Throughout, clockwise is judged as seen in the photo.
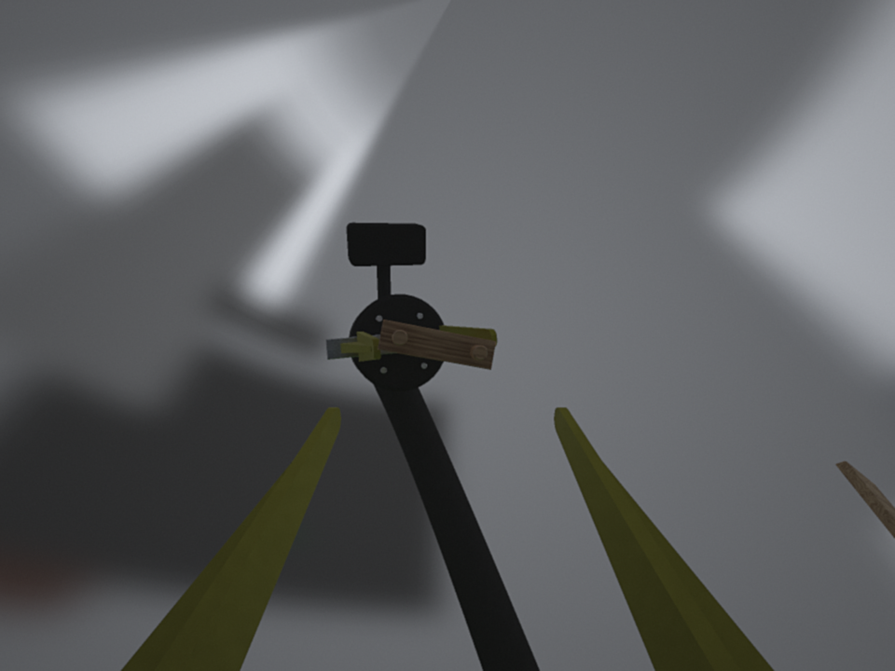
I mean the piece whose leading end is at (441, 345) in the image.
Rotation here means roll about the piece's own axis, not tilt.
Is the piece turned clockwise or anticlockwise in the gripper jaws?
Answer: clockwise

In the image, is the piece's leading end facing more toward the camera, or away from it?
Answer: toward
